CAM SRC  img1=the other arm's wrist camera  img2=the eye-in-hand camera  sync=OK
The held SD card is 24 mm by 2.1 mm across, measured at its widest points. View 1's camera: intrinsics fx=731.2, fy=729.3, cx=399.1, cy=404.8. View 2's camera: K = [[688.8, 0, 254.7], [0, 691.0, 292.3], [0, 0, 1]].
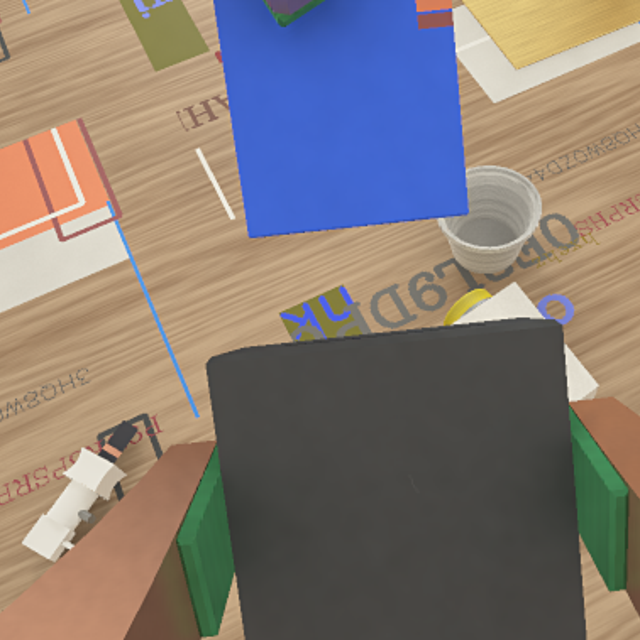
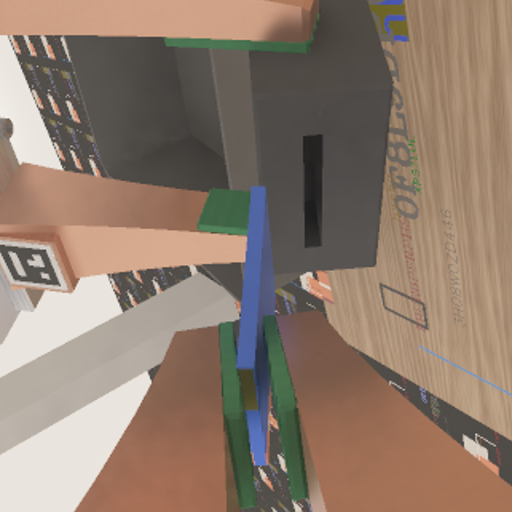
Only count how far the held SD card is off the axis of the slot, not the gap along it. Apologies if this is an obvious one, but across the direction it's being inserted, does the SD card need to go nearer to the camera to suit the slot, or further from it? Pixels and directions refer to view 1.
further

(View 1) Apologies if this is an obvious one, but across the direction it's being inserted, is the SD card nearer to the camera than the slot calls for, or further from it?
nearer

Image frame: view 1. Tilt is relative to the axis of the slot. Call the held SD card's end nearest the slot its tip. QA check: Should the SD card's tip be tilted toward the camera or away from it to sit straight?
The tip should be tilted 5° toward the camera.

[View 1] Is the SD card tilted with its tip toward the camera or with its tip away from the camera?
It's tilted 5° with its tip away from the camera.

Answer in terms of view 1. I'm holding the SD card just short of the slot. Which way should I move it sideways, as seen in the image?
Right.

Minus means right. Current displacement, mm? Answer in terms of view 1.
1.7 mm

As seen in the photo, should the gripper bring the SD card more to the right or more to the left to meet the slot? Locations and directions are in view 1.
It should bring it more to the right.
